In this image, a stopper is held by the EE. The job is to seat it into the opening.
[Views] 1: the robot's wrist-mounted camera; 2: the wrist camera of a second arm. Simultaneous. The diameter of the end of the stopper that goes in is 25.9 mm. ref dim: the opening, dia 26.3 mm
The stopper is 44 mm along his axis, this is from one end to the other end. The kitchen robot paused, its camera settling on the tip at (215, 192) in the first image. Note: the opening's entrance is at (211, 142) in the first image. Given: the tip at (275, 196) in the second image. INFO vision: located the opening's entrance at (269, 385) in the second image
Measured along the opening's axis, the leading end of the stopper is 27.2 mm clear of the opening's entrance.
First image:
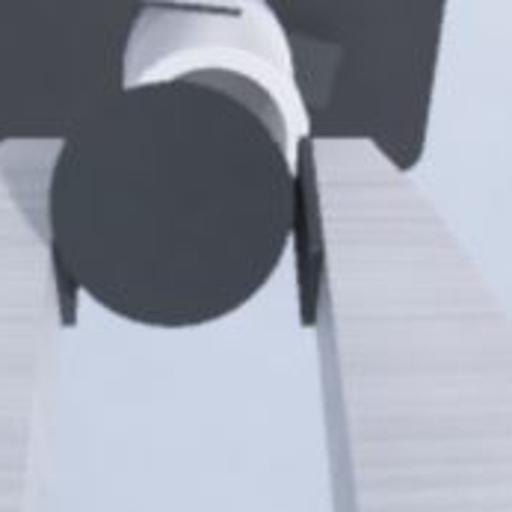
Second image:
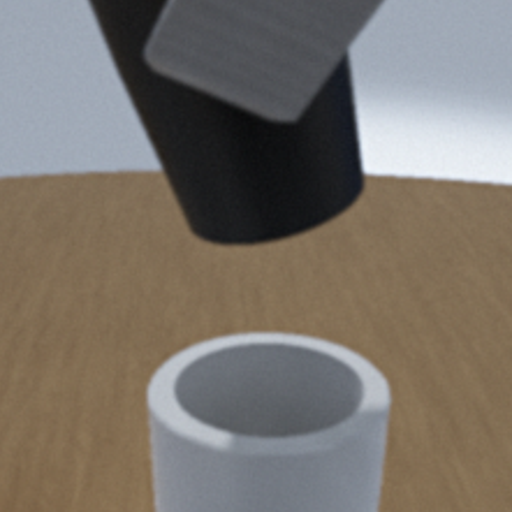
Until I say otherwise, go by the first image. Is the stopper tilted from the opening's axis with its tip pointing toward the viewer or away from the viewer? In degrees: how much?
Away, 17°

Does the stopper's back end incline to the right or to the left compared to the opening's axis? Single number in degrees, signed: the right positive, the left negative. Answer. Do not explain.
-7

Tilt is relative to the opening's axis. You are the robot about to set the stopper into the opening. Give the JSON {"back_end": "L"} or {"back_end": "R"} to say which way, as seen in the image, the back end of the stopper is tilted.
{"back_end": "L"}
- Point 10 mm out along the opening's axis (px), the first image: (212, 159)
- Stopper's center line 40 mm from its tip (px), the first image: (174, 203)
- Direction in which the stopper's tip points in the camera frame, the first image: [0.05, -0.02, 1.00]
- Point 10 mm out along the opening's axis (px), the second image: (271, 320)
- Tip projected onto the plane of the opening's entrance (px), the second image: (269, 385)
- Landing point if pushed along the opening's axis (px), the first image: (211, 141)
